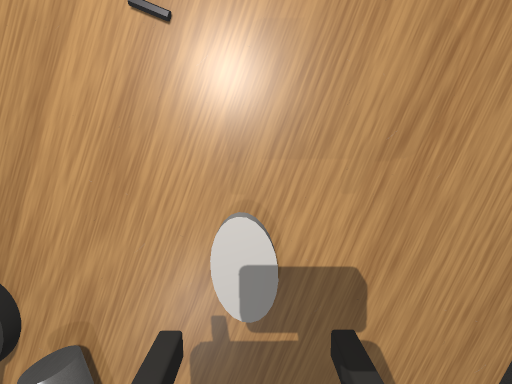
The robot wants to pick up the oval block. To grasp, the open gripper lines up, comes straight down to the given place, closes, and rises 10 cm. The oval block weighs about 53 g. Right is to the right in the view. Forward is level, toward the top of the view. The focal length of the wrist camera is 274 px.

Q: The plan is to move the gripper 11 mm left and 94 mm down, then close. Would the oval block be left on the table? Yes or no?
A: No

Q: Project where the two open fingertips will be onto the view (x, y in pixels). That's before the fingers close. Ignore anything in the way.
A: (199, 265) and (284, 264)

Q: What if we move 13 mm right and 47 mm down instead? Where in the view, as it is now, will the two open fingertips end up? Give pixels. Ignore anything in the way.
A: (223, 293) and (331, 293)

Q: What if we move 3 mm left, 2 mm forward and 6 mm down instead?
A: (180, 331) and (321, 330)

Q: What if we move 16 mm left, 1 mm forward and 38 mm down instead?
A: (173, 300) and (287, 299)

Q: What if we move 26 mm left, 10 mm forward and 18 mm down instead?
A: (142, 302) and (272, 301)
